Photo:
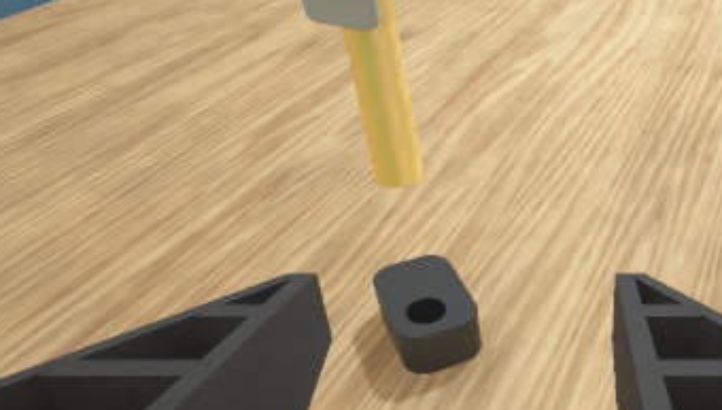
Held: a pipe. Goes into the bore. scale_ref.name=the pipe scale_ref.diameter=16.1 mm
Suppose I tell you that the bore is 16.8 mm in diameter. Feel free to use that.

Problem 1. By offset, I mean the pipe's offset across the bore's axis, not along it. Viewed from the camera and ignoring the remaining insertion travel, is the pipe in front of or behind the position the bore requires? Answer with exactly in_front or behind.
in_front
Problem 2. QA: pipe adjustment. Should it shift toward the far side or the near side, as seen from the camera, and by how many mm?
Far side, 3.2 mm
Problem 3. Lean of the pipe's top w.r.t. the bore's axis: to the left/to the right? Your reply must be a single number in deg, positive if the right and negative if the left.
0
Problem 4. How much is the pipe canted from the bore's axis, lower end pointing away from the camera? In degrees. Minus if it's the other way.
-8
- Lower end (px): [400, 178]
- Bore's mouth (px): [426, 310]
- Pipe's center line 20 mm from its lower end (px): [388, 120]
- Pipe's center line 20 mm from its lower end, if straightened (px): [389, 123]
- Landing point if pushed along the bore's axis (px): [426, 315]
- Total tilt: 8°
